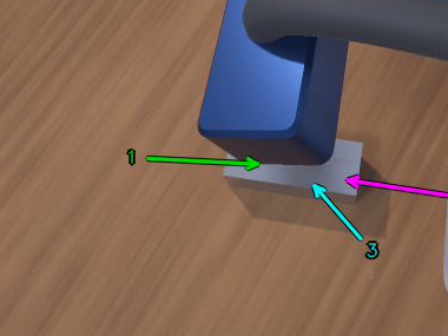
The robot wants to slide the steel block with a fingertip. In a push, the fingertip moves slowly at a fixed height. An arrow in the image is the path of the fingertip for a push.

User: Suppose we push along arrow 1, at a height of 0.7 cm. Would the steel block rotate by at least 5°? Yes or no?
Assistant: No
